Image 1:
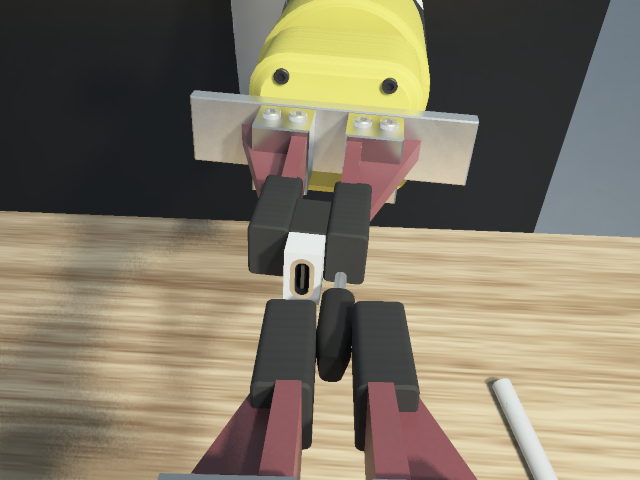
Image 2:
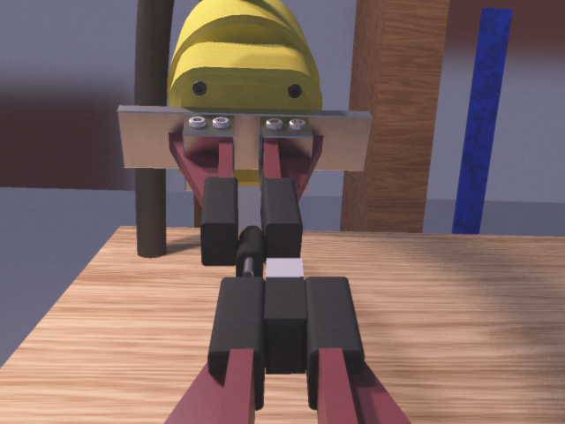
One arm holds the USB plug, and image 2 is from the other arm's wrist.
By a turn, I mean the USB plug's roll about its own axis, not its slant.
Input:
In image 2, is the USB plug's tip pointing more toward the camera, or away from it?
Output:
toward
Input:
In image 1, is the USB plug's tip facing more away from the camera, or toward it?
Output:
away
